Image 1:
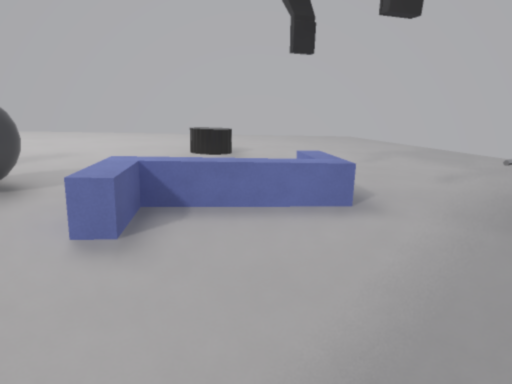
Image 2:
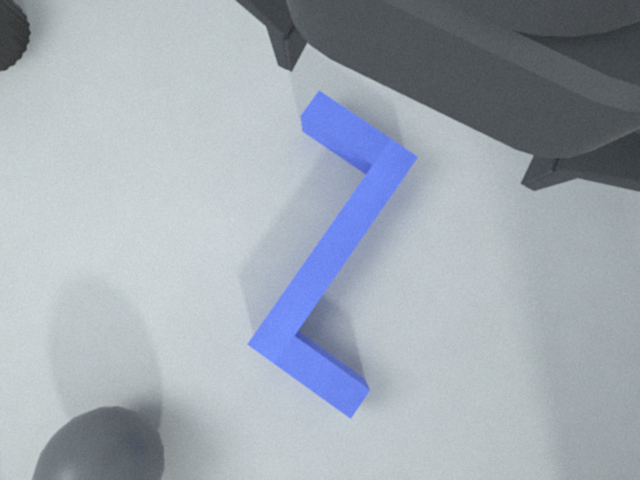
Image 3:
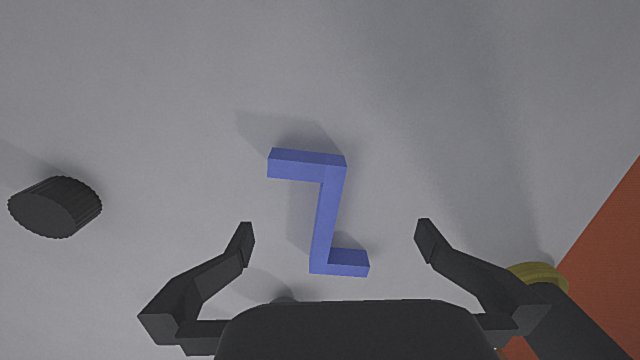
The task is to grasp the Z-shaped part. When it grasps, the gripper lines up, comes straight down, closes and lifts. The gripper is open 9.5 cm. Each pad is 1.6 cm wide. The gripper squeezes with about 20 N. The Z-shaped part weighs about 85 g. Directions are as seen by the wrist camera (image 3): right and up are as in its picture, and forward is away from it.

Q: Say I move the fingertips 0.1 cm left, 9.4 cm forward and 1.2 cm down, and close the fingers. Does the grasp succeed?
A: Yes

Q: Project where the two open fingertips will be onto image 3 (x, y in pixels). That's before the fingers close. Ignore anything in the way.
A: (280, 222) and (376, 221)

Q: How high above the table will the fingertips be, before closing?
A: 1.4 cm

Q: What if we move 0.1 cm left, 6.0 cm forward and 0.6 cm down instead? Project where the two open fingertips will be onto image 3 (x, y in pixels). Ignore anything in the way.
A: (273, 222) and (385, 220)

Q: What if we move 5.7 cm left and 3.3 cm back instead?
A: (102, 248) and (319, 244)
